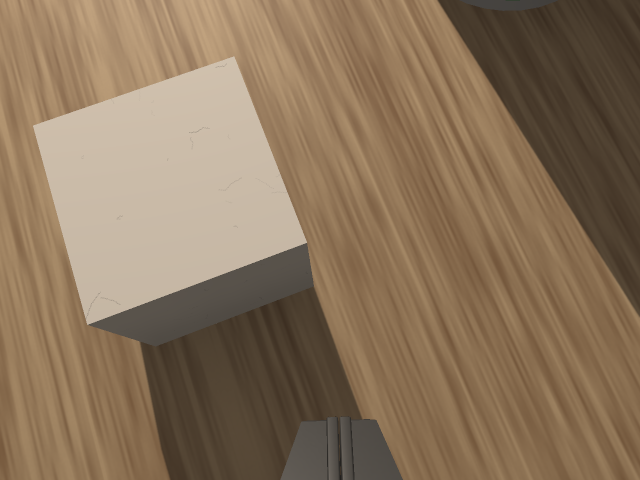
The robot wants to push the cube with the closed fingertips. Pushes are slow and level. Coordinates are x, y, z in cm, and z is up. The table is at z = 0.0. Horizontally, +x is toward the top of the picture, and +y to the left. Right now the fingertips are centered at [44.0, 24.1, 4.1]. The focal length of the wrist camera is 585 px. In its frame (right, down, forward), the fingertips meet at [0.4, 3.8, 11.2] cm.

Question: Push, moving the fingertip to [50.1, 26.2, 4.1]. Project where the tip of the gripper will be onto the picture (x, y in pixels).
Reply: [239, 145]

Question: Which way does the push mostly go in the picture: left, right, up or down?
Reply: up

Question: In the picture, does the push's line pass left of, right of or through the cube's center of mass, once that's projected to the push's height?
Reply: Right of it

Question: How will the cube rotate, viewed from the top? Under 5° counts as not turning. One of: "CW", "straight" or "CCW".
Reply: CCW

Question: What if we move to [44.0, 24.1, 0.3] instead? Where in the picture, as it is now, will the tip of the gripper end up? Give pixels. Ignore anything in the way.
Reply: [337, 429]

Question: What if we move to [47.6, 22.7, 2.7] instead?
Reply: [395, 270]
